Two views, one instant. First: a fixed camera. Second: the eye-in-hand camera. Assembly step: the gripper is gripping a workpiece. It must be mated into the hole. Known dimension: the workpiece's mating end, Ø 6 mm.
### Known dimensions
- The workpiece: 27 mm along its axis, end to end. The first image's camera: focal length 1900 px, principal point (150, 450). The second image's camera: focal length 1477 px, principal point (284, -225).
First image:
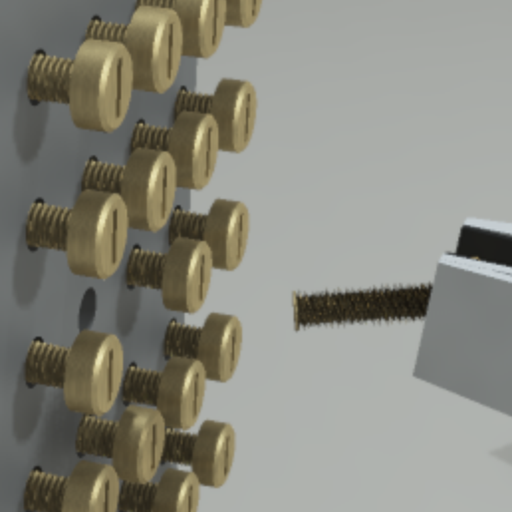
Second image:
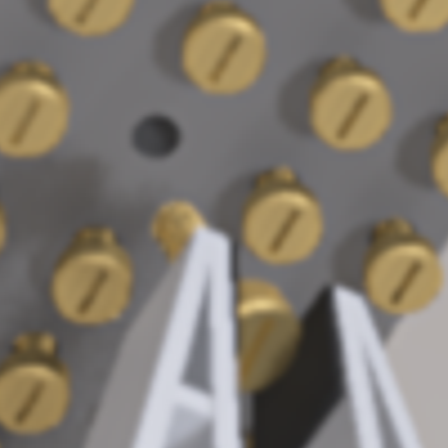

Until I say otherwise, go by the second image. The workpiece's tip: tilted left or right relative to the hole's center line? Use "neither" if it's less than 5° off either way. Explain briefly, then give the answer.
Tip at (173, 222)
20 mm back along its center line: (232, 315)
If it were straight, that would be at (178, 322)
The difference has a component of 54.9 px right
At about 8.91 px/mm, that's 54.9 / 8.91 = 6.2 mm
Its tail end leans asin(6.2 / 20) = 18° that way, so its tip points left
=> Left
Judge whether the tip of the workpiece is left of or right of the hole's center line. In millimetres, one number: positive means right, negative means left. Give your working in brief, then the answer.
Tip at (173, 222), hole at (156, 137)
Gap along the axis ≈ 31.6 mm
Pushed straight in, it lands at (168, 101)
Its miss has a component of 13.8 px right
Scale that way ≈ 6.88 px/mm
Offset = 13.8 / 6.88 = 2.0 mm
=> 2.0
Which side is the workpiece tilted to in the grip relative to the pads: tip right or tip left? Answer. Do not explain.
Left
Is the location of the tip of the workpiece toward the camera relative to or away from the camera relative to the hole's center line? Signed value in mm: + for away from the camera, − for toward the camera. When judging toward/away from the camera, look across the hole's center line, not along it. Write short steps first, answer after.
The second image: tip at (173, 222), hole at (156, 137)
The first image: tip at (293, 311), hole at (87, 311)
Let g be the gap along the axis, d the offset away from the second image's camera, and s the offset to the right in the second image
s ≈ 2.0 mm
In the second image it looks 10.4 mm out along the axis: 0.49 g + 0.87 d - 0.01 s = 10.4
In the first image it looks 28.8 mm out along the axis: 0.94 g + 0.26 d + 0.2 s = 28.8
Solving: g = 31.9 mm, d = -6.0 mm
=> -6.0
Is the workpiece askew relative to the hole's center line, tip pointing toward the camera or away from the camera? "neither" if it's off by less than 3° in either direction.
neither
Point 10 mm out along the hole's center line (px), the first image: (150, 322)
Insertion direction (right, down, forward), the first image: [-0.94, -0.18, 0.28]
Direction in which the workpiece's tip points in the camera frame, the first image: [-0.99, 0.06, 0.10]
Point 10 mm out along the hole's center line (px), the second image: (157, 173)
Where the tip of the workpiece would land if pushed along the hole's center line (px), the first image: (85, 276)
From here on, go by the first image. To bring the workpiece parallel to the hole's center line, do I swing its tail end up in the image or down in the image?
Down
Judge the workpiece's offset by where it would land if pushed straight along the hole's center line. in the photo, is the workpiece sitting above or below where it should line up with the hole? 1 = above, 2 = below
1
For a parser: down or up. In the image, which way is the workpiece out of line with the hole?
up
